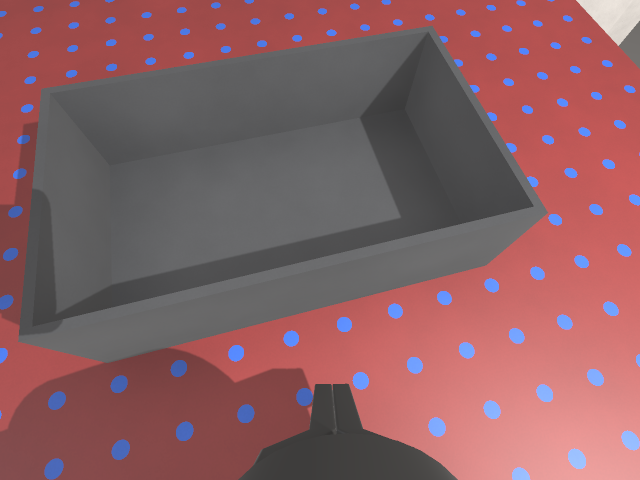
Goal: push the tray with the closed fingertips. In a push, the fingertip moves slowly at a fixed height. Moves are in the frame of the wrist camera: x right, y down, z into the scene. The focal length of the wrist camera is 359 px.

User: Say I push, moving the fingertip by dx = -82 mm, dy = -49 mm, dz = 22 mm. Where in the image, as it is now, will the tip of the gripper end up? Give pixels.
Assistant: [151, 272]

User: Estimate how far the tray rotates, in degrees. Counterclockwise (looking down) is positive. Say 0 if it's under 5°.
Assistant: -18
